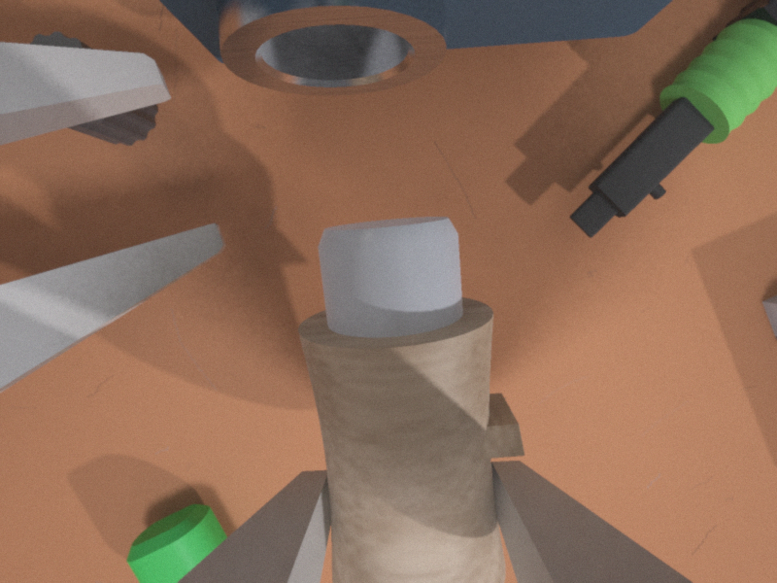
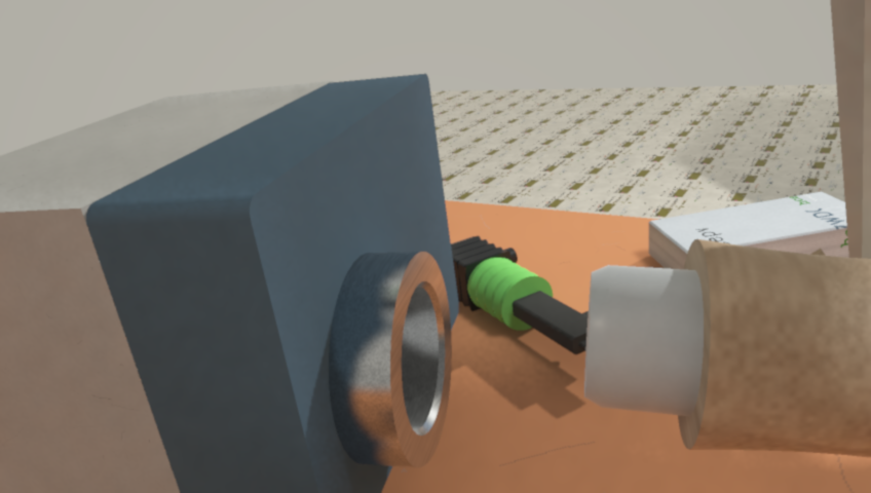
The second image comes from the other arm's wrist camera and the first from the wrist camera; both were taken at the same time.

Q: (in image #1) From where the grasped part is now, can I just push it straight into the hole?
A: Not yet. Tilt the grasped part's tail end 2° left and 6° to the near side, pivoting on its tip. Shift the grasped part 0.0067 m left and 0.0014 m to the far side. Then guide it straight in.
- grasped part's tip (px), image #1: (386, 223)
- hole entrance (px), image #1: (336, 61)
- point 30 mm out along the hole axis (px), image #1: (349, 240)
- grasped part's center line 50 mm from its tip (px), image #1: (410, 482)
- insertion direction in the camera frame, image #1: [-0.06, -0.99, -0.11]
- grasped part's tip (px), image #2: (587, 334)
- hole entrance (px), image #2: (425, 357)
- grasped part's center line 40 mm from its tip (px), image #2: (843, 354)
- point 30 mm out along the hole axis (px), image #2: (602, 360)
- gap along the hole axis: 0.0275 m
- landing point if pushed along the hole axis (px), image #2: (434, 332)
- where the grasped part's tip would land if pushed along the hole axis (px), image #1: (376, 55)
